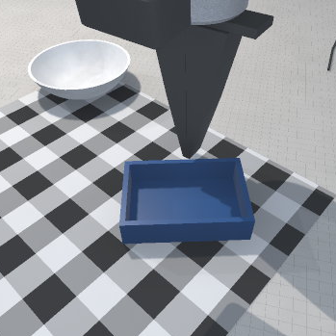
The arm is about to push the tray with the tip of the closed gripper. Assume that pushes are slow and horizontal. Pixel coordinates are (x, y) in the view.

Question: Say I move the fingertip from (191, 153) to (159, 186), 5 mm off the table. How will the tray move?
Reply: It slides, and turns counterclockwise by about 25° (seen from above).
